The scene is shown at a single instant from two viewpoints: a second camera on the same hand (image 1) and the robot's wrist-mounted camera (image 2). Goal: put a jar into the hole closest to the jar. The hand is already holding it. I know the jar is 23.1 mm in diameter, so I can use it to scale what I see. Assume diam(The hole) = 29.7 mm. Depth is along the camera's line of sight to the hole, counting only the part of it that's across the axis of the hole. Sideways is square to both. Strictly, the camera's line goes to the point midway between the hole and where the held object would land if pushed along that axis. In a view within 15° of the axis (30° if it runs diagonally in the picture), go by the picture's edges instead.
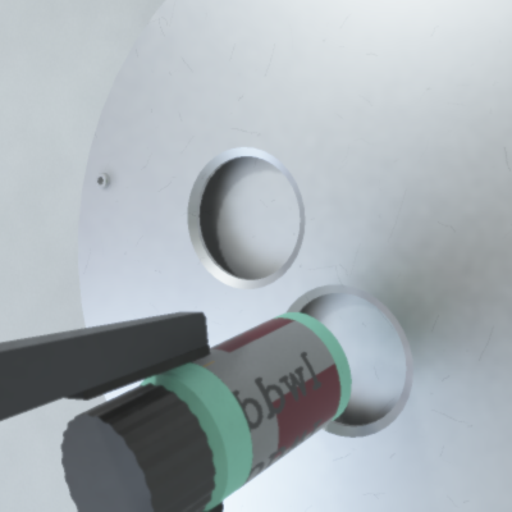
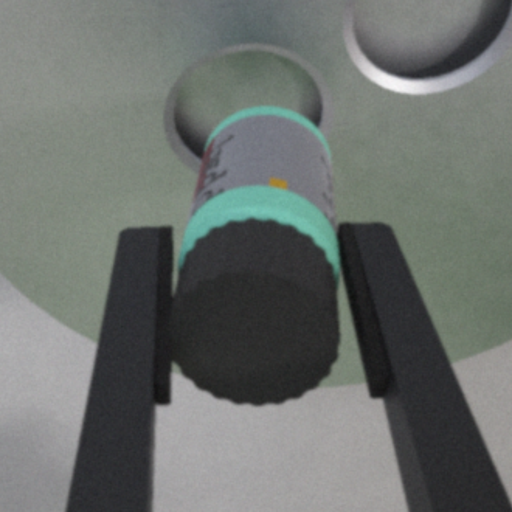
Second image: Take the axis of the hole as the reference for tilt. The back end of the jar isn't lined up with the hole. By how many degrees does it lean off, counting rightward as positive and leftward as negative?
-6°
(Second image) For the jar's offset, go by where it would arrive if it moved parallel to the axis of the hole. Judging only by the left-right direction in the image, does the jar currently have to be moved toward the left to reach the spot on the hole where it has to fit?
Yes
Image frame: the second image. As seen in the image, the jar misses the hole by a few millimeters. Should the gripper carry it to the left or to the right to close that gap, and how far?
To the left, 2.4 mm
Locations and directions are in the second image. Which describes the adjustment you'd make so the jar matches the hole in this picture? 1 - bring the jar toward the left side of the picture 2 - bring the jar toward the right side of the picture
1
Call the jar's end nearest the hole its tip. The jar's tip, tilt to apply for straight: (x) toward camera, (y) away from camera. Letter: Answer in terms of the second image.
x
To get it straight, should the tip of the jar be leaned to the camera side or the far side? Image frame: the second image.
Lean it 10° to the camera side.
